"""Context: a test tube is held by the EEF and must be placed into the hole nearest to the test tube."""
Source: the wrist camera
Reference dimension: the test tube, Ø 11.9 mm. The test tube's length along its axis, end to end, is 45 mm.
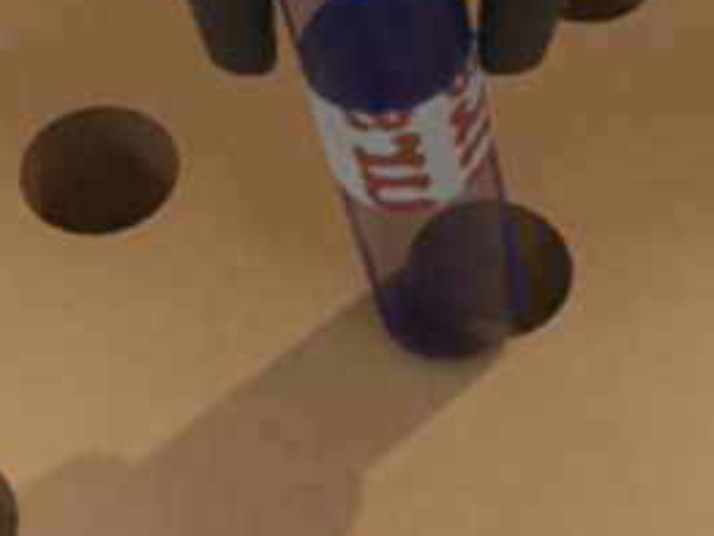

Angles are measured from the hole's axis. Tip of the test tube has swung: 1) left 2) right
2

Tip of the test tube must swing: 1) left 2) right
1

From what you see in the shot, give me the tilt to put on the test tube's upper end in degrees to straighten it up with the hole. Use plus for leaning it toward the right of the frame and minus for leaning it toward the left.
10°

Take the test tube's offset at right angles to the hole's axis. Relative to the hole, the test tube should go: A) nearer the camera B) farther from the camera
B

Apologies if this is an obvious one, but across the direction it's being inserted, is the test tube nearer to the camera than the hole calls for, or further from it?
nearer

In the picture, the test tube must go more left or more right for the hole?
More right

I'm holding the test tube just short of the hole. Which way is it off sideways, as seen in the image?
Left.
